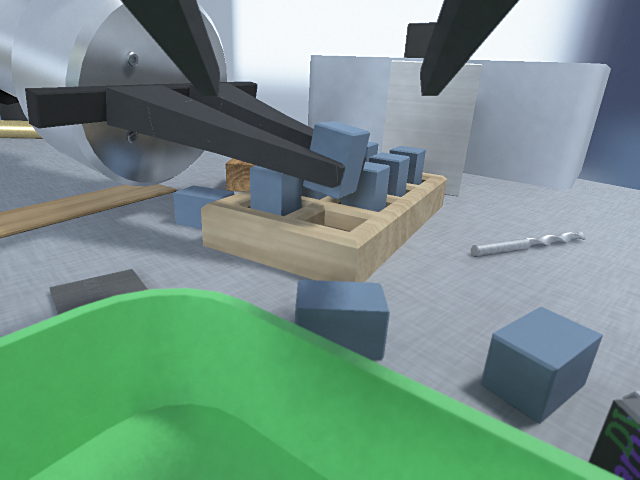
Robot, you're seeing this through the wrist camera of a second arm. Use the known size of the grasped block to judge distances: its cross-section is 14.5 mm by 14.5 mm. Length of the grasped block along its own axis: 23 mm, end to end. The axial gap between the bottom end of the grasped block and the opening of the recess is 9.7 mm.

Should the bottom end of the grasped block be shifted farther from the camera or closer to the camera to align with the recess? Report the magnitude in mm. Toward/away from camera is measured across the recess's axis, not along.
1.4 mm closer

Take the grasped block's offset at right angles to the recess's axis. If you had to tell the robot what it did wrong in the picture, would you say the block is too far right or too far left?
I'd say it's too far left.

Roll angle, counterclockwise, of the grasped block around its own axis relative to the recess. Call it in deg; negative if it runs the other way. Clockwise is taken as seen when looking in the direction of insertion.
0.0

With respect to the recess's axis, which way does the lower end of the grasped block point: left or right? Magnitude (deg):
8.7° left

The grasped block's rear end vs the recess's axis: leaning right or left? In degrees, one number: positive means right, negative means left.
8.7

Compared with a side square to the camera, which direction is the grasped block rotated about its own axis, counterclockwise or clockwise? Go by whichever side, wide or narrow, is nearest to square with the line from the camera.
Clockwise

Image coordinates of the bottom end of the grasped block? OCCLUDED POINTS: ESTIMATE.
[329, 189]

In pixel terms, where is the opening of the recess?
[335, 216]

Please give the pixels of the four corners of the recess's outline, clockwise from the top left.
[300, 218], [325, 205], [368, 215], [347, 229]

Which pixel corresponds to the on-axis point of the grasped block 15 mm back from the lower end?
[338, 149]

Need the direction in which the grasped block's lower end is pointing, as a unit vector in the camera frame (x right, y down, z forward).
[-0.20, 0.89, 0.42]

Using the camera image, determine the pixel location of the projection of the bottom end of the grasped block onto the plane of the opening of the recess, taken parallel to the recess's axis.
[328, 215]

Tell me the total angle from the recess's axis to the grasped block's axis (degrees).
9.0
